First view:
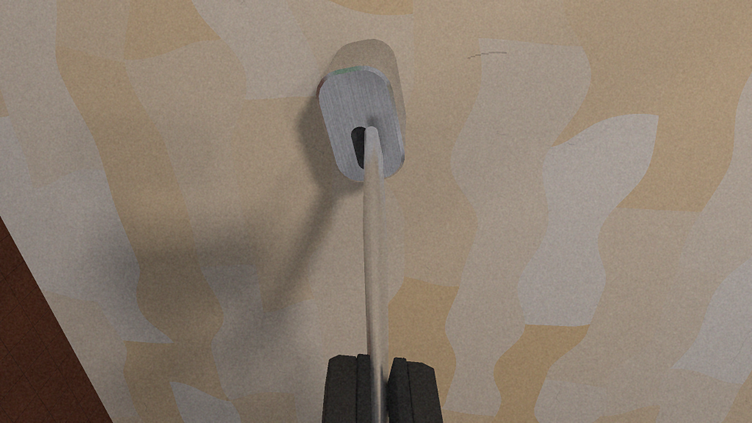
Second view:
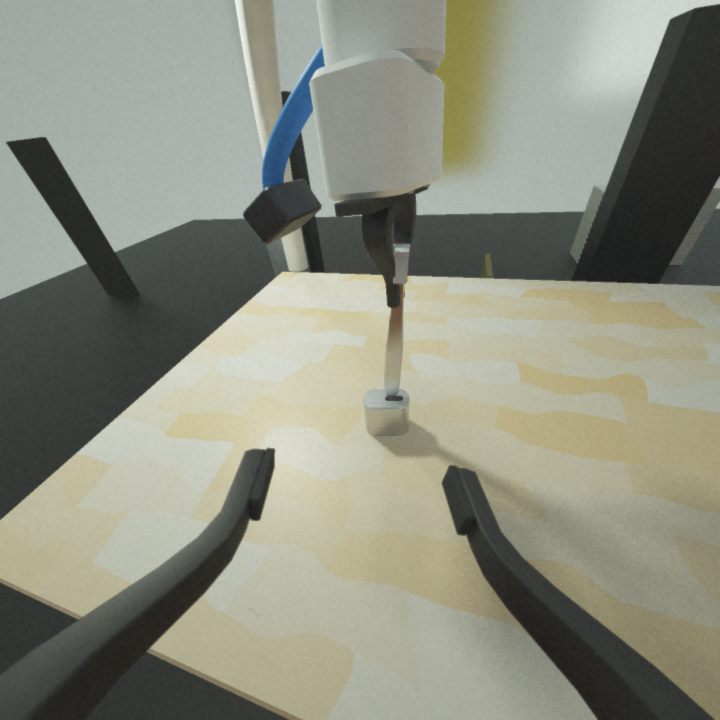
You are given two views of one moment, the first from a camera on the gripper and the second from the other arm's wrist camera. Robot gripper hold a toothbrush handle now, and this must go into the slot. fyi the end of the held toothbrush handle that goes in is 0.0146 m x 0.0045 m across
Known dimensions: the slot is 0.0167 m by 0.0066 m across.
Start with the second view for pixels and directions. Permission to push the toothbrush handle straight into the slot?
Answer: Not yet. Tilt the toothbrush handle's back end 4° left and 4° to the near side, pivoting on its leading end. Shift the toothbrush handle 3 mm right and 4 mm to the near side. Then push it straight in.
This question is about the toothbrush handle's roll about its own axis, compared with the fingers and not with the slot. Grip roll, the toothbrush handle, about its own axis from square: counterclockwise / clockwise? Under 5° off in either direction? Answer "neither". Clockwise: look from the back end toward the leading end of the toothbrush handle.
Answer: counterclockwise
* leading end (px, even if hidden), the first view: x=373, y=140
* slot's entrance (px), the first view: x=363, y=148
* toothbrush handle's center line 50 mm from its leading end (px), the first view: x=375, y=232
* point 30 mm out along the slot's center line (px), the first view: x=354, y=192
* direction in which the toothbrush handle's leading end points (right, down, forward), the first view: [-0.01, -0.60, 0.80]
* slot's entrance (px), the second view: x=393, y=398
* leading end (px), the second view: x=390, y=394
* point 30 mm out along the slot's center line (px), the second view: x=393, y=373
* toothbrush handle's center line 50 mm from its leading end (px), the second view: x=394, y=349
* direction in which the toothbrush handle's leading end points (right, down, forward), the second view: [0.00, 0.82, 0.58]
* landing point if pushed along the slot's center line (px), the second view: x=390, y=395
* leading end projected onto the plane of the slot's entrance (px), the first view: x=373, y=139
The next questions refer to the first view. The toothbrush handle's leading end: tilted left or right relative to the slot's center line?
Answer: left
